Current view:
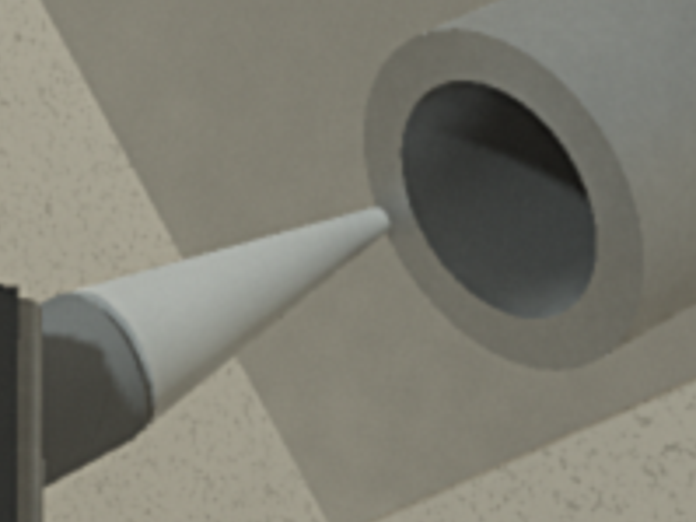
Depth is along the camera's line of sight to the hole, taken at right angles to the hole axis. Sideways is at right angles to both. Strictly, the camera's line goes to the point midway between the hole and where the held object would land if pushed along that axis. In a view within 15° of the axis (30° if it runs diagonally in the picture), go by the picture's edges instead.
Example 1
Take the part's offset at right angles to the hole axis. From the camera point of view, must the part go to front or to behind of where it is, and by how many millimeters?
To front, 11.2 mm
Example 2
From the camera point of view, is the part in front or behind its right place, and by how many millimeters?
Behind, 11.2 mm
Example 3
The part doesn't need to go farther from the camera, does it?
No, it doesn't.
